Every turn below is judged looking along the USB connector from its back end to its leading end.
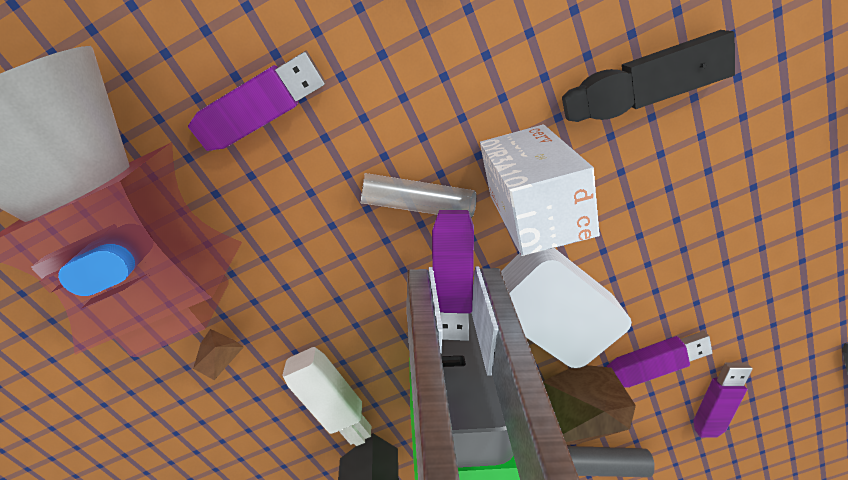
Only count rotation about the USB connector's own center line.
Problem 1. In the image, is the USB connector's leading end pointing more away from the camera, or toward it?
Away

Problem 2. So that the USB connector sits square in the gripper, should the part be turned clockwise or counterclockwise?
Counterclockwise
